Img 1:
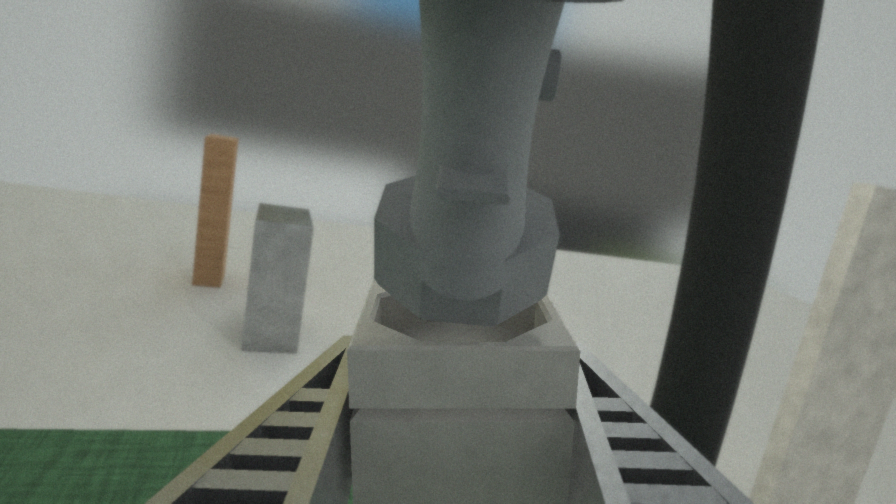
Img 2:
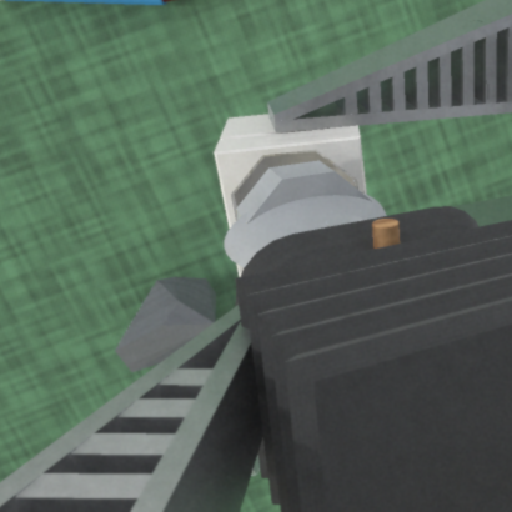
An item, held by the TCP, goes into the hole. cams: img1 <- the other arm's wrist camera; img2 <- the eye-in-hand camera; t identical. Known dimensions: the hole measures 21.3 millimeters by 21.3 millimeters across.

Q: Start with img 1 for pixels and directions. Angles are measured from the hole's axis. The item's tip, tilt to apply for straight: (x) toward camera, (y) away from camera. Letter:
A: x

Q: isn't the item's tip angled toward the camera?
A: no

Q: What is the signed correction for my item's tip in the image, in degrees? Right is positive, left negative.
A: 4°

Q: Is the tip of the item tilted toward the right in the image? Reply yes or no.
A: no

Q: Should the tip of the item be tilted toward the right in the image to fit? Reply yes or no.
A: yes
